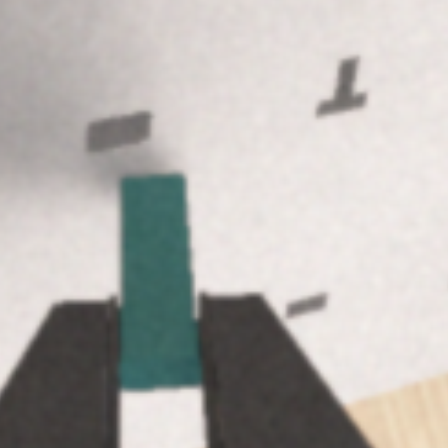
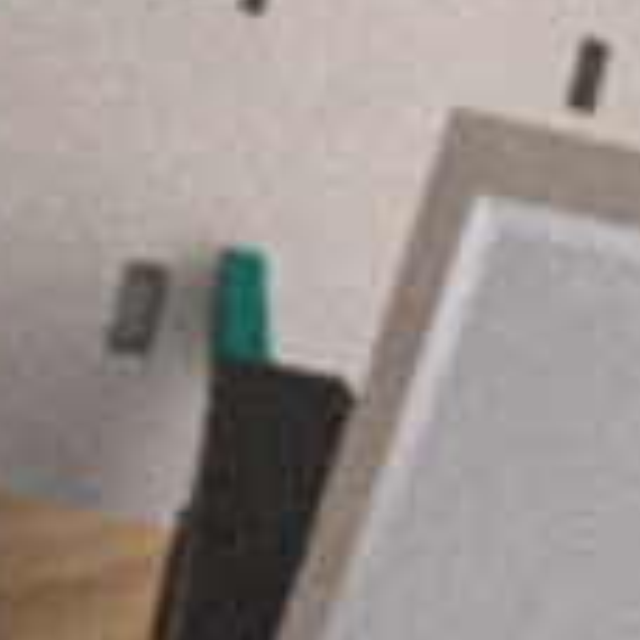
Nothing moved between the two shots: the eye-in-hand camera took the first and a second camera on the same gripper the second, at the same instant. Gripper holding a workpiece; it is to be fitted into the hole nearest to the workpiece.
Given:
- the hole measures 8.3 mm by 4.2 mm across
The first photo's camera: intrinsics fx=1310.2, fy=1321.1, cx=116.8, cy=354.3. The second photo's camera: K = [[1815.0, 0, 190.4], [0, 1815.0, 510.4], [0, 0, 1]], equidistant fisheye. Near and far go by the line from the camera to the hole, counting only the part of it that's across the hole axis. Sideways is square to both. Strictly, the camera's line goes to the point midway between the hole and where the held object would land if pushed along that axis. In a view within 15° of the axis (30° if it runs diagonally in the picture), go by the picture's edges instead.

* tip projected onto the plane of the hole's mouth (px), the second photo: (231, 285)

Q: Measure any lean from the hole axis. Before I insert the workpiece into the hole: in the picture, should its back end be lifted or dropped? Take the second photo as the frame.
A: Lifted

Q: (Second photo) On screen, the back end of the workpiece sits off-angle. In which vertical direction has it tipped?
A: Down
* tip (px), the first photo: (153, 188)

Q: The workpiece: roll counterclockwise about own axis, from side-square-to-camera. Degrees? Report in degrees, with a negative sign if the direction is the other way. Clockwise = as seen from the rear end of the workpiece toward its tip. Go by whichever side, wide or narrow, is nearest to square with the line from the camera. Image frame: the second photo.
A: -12
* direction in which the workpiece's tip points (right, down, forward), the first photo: [0.00, -0.61, 0.79]
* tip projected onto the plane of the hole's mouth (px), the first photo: (146, 180)
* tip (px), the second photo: (235, 288)
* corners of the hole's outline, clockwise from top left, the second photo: (128, 256), (174, 268), (149, 359), (104, 348)

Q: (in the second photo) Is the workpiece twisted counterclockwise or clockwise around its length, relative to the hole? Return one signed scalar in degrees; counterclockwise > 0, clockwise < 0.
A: 7
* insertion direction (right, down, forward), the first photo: [-0.43, -0.59, 0.68]
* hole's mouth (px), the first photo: (119, 132)
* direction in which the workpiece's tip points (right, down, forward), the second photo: [0.00, -0.61, 0.79]

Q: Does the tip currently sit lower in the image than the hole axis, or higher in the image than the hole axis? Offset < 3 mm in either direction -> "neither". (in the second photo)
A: neither
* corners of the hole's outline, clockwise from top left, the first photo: (87, 123), (152, 110), (150, 141), (86, 155)
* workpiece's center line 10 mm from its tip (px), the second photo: (237, 349)
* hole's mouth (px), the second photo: (139, 308)

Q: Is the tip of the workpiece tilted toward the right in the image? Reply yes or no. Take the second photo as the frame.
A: yes

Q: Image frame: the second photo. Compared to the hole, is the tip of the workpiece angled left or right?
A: Right.

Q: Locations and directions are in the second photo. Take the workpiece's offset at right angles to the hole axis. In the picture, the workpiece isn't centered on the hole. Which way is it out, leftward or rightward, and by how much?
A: Rightward, 8.2 mm

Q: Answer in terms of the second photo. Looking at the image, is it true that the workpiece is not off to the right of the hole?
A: No
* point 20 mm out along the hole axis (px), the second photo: (175, 338)
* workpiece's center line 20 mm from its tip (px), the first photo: (157, 283)
